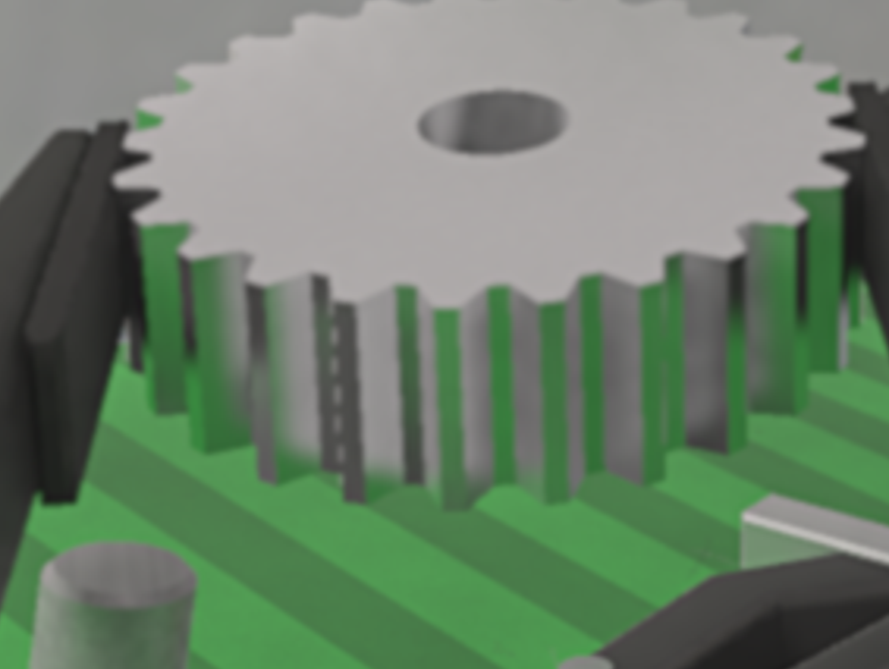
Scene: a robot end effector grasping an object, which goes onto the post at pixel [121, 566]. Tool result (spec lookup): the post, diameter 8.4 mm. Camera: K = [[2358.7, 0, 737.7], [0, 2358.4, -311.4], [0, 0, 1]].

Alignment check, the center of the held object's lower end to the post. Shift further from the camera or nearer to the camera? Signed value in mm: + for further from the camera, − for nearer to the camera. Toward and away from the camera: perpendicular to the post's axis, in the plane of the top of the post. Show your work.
Leading end at [500, 299], post at [121, 566]
Gap along the axis ≈ 12.9 mm
Pushed straight on, it lands at [474, 504]
Its miss has a component of 89.0 px further from the camera
Scale that way ≈ 6.43 px/mm
Offset = 89.0 / 6.43 = 13.8 mm
Answer: -13.8
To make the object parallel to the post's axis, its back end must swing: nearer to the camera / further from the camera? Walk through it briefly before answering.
If it were straight, the object would be seen about 75° from end-on
It's seen about 61° from end-on
Its back end leans 75 - 61 = 14° nearer to the camera, so its leading end points further from the camera
Answer: Further
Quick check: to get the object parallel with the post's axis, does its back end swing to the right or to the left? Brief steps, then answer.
Leading end at [500, 299]
10 mm back along its center line: [495, 151]
If it were straight, that would be at [520, 140]
The difference has a component of 26.1 px to the left
At about 16.2 px/mm, that's 26.1 / 16.2 = 1.6 mm
Its back end leans asin(1.6 / 10) = 9° that way, so its leading end points to the right
Answer: Right
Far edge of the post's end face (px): [129, 541]
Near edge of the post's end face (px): [113, 593]
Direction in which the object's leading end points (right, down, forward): [0.01, 0.97, 0.25]
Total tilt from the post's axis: 16 degrees
